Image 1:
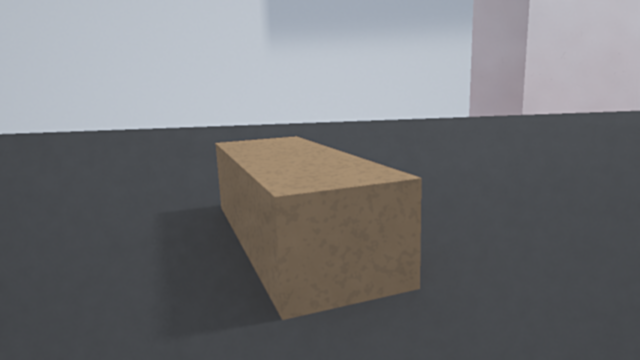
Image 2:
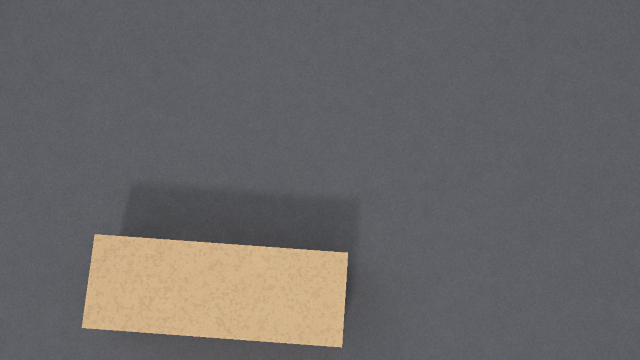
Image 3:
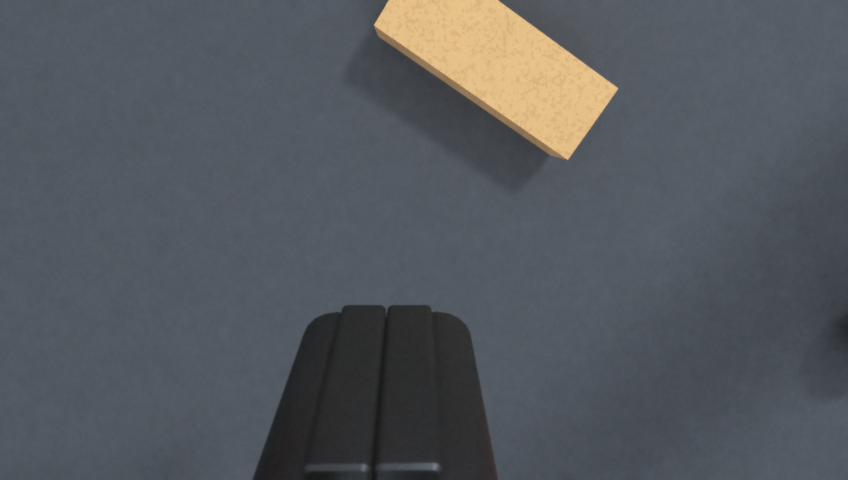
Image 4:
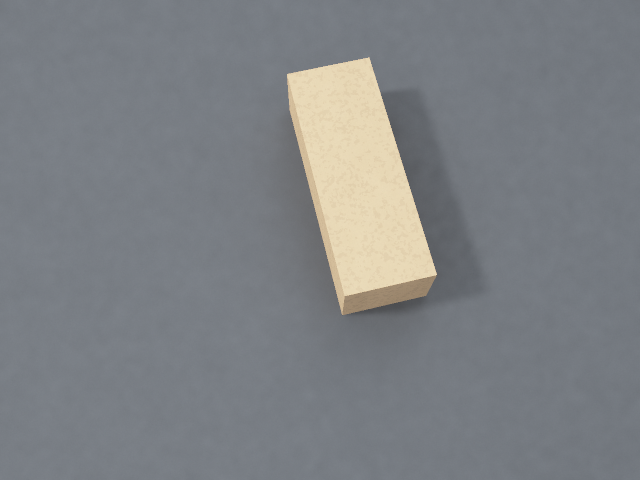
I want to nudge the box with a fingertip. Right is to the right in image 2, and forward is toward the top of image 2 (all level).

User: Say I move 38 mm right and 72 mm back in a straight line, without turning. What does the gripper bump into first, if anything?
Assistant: Nothing
